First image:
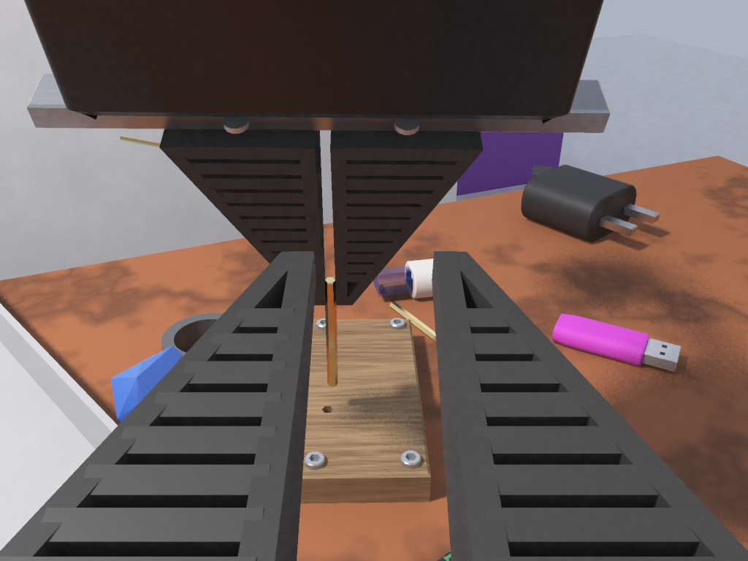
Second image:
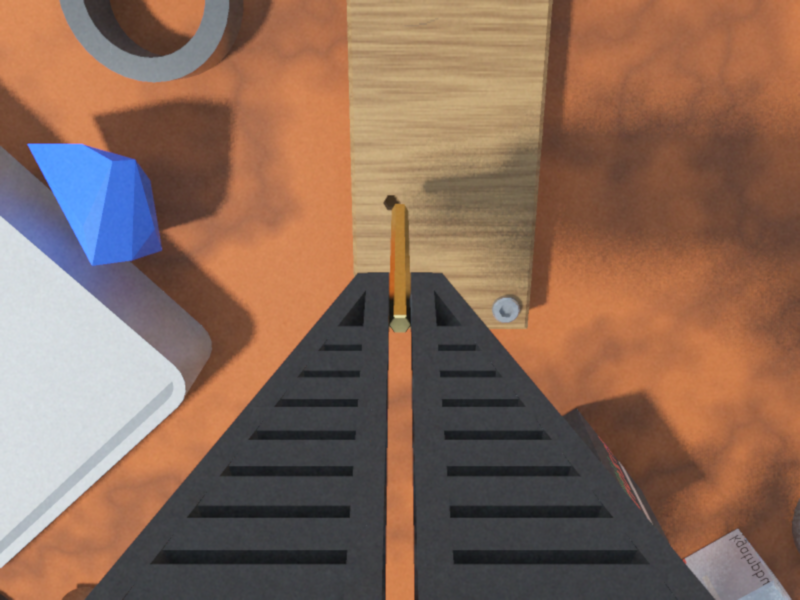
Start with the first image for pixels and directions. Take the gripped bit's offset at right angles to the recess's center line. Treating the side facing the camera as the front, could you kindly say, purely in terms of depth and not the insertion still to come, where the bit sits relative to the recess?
Behind it

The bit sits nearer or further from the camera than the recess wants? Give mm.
Further, 1 mm.

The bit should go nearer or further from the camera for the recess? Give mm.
Nearer, 1 mm.

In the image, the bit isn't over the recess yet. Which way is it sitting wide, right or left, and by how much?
Right, 2 mm

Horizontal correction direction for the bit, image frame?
left

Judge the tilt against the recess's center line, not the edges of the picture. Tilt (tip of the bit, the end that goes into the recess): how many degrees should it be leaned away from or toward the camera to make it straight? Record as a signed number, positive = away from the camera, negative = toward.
-9°

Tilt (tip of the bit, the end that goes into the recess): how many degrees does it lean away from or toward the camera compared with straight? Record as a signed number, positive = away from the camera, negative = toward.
9°
